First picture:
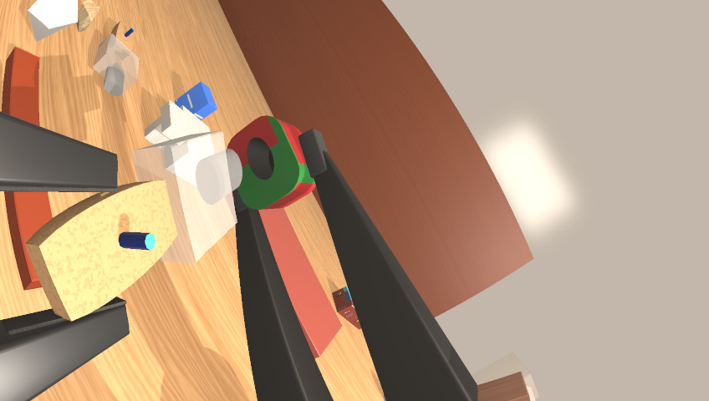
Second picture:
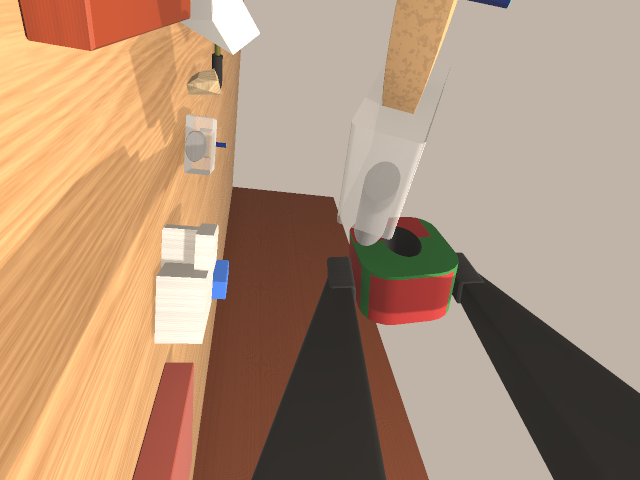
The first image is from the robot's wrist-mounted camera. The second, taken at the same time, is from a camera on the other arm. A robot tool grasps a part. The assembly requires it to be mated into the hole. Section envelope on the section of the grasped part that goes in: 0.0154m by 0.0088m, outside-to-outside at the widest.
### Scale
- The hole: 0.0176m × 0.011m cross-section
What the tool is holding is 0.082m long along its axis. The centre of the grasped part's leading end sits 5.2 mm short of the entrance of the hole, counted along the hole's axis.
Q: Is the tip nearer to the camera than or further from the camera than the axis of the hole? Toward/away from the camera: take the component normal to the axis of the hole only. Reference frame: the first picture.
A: Further
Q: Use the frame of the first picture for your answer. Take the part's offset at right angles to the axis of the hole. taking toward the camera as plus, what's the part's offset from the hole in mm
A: -8.4 mm
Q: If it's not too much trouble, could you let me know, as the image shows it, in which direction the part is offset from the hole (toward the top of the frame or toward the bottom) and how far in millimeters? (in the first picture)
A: Toward the bottom of the frame, 5.3 mm
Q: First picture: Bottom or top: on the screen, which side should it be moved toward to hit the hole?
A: top
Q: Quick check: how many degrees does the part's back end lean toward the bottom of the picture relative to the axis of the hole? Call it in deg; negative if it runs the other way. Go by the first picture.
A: 16
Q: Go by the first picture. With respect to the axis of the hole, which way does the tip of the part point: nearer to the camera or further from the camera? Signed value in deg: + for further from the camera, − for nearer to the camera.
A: 15
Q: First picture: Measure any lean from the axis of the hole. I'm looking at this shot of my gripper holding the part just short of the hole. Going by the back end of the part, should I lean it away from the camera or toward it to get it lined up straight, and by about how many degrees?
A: Away from the camera, 15°
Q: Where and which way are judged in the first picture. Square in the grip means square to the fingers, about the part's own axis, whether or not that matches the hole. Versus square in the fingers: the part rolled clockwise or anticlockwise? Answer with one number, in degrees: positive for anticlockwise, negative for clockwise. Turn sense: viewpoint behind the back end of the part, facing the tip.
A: 2
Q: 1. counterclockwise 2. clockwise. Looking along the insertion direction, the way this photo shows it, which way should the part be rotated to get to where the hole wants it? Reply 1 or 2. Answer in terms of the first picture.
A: 1
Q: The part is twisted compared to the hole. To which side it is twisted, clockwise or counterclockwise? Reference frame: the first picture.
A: Clockwise
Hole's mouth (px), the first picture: (259,158)
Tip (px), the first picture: (232,168)
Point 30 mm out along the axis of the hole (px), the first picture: (204,148)
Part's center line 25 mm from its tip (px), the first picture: (197,187)
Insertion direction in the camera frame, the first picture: [0.31, 0.00, 0.95]
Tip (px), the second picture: (369,227)
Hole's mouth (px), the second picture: (401,240)
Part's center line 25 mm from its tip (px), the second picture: (387,161)
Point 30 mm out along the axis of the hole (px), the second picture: (411,143)
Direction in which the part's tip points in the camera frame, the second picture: [-0.07, 0.62, 0.78]
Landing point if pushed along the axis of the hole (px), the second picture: (369,241)
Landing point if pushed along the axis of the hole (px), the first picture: (240,169)
